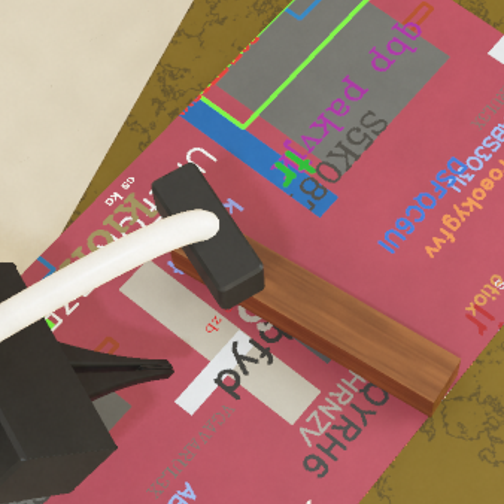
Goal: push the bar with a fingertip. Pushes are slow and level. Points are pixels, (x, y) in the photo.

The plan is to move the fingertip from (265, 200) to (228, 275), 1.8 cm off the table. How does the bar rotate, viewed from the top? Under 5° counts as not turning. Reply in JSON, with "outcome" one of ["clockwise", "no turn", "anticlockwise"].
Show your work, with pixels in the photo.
In the photo, it goes mostly down.
The center of mass is at (313, 311).
The push's line passes left of the center of mass.
Pushing down, left of the center of mass, turns it counterclockwise.
Answer: {"outcome": "anticlockwise"}
